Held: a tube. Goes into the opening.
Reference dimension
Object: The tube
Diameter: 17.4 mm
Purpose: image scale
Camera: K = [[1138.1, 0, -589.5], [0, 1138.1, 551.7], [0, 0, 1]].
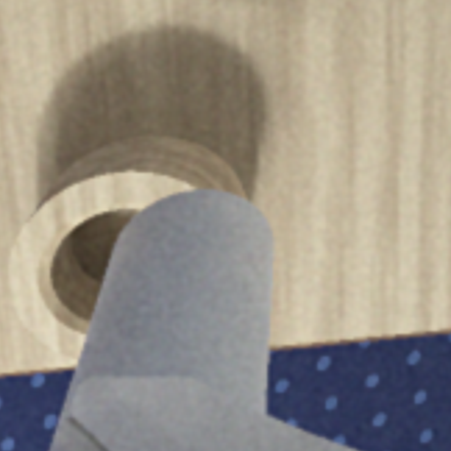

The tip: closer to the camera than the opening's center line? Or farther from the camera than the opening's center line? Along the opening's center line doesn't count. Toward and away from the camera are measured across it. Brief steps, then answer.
Tip at (190, 256), opening at (116, 272)
Gap along the axis ≈ 22.7 mm
Pushed straight in, it lands at (206, 207)
Its miss has a component of 81.5 px closer to the camera
Scale that way ≈ 7.09 px/mm
Offset = 81.5 / 7.09 = 11.5 mm
=> Closer
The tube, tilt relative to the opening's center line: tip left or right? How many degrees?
Left, 3°
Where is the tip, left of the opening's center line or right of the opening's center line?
Right
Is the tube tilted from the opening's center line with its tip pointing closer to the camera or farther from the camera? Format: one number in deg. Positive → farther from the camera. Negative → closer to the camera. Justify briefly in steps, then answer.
Tip at (190, 256)
30 mm back along its center line: (172, 352)
If it were straight, that would be at (163, 339)
The difference has a component of 11.7 px farther from the camera
At about 8.9 px/mm, that's 11.7 / 8.9 = 1.3 mm
Its tail end leans asin(1.3 / 30) = 2° that way, so its tip points closer to the camera
=> -2
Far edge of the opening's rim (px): (95, 327)
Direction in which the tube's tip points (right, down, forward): [0.52, -0.53, 0.66]
